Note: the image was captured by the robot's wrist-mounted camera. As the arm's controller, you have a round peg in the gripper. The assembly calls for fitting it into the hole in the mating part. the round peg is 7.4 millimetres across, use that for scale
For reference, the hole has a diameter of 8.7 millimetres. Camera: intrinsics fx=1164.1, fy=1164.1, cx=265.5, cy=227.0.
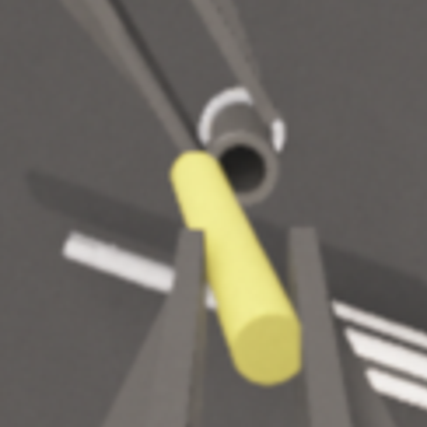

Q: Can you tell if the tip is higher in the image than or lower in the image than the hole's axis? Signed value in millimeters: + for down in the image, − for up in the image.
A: -0.7

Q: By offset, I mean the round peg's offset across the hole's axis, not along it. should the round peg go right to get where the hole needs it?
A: yes

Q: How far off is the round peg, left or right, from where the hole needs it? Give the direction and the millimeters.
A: 7.0 mm left

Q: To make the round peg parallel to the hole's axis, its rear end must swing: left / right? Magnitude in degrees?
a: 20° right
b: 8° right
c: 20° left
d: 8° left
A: d

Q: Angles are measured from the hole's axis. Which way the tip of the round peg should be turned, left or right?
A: It should be turned to the right.

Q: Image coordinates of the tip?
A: (196, 175)

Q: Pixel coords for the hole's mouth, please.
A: (240, 169)

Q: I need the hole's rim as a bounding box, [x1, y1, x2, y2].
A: [214, 143, 266, 194]

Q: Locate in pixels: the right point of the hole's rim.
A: (266, 169)

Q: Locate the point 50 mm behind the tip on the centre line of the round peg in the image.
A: (237, 272)

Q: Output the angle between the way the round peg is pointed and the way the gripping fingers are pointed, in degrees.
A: 11°

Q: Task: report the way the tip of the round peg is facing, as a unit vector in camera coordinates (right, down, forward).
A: [-0.15, -0.27, 0.95]

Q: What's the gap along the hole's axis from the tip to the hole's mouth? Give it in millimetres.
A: Hard to tell when looking along the axis: about 0 to 13 mm. A side view would settle it.

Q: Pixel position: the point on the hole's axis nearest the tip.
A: (240, 179)

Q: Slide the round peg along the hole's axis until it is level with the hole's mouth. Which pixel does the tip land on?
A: (198, 165)
